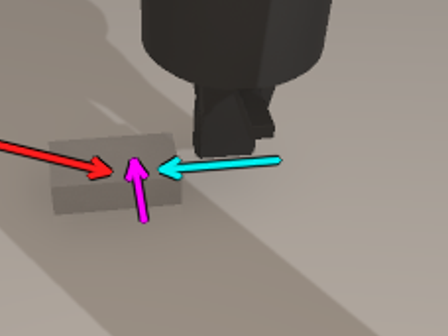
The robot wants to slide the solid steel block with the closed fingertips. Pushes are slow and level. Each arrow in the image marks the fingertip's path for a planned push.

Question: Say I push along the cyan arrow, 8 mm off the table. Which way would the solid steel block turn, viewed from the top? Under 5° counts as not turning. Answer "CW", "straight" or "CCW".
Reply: straight
